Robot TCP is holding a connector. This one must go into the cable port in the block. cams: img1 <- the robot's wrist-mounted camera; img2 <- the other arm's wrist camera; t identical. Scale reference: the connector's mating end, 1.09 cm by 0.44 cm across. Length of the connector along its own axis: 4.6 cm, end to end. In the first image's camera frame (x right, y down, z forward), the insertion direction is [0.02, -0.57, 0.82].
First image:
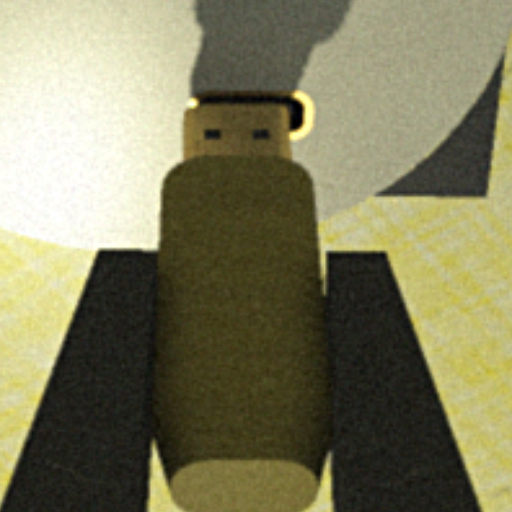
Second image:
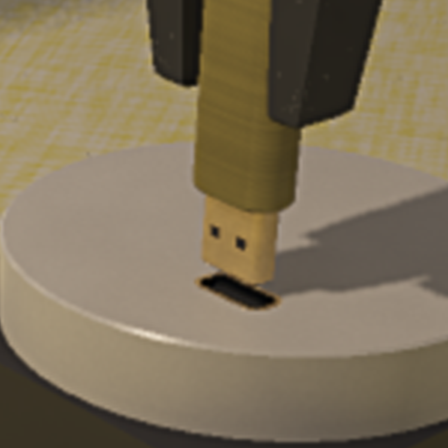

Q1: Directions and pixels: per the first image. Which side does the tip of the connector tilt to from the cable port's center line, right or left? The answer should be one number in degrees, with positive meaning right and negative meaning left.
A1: -1.1
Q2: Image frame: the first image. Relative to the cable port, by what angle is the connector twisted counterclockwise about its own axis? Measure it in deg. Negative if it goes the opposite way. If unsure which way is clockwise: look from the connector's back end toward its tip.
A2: 0.0
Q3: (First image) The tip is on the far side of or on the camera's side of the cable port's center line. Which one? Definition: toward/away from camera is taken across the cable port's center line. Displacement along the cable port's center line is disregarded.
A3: Camera's side
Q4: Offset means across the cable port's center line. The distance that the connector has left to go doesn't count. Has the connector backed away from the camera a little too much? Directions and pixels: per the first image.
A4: No
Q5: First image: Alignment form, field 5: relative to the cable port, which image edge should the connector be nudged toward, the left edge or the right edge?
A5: Right edge
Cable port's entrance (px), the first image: (250, 114)
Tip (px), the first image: (236, 120)
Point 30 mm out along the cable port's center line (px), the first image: (251, 322)
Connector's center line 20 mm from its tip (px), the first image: (238, 254)
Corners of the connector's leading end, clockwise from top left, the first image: (182, 103), (289, 102), (288, 136), (183, 137)
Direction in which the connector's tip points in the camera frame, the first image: [0.00, -0.57, 0.82]
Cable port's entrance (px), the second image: (237, 291)
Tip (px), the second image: (236, 268)
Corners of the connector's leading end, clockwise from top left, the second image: (196, 259), (219, 250), (277, 278), (254, 287)
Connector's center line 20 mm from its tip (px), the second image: (248, 126)
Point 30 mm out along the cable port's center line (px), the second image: (252, 73)
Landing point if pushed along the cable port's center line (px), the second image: (235, 285)
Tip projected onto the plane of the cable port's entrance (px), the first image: (236, 105)
